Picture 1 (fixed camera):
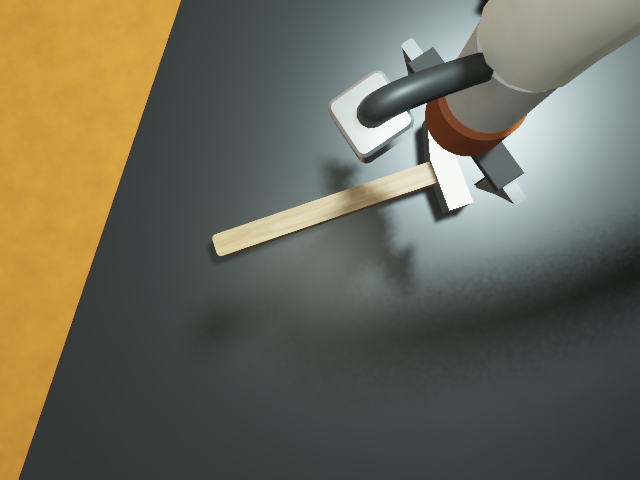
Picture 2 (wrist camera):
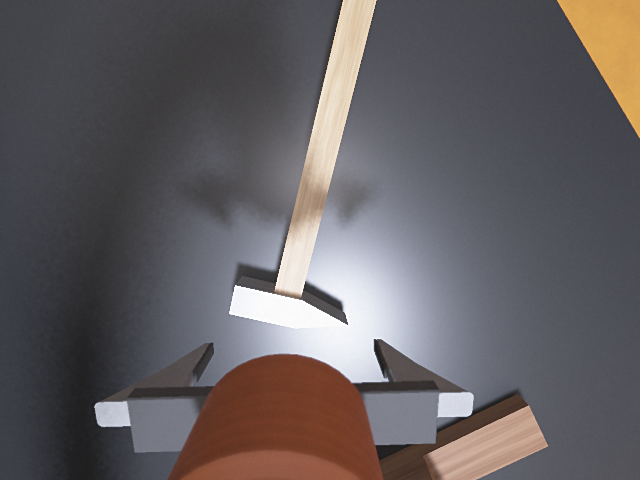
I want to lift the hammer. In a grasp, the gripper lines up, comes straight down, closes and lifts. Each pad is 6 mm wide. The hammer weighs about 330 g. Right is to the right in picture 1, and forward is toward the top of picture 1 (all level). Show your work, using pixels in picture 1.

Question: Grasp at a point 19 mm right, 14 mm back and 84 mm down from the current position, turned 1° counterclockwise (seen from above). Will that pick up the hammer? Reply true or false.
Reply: Open fingertips: [418, 147] and [469, 216]
Their height above the table: 11 mm
Way in: clear.
The fingers overlap it by 12 mm from their tips.
Width at the pads: 59 mm
Once gripped, the pads press on it about 20° from head-on.
Weight: about 330 g
Center of mass: [428, 177], 11 mm horizontally from the middle of where it's gripped
The pads can hold that.
Answer: true
